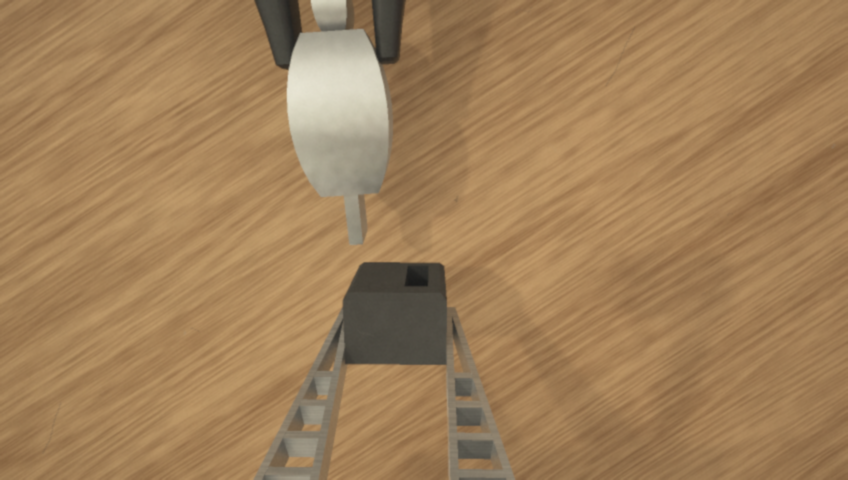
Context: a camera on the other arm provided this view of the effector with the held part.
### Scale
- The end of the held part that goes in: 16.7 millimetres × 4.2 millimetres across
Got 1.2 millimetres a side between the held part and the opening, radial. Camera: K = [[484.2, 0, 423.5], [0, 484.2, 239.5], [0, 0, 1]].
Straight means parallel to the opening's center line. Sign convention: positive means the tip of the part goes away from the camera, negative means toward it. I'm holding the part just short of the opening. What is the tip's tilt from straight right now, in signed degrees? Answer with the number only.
2

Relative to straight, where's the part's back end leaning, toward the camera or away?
It's leaning toward the camera.

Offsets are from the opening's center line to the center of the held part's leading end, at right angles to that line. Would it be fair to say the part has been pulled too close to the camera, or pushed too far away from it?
pushed

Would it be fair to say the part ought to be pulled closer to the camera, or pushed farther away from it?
pulled

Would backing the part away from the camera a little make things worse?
Yes

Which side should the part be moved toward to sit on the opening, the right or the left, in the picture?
right

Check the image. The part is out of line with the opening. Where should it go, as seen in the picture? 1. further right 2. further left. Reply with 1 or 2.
1

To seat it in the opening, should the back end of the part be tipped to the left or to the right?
right

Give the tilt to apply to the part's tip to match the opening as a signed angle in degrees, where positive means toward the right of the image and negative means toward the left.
-4°

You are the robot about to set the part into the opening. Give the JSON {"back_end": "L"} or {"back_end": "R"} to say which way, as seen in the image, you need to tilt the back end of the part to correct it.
{"back_end": "R"}
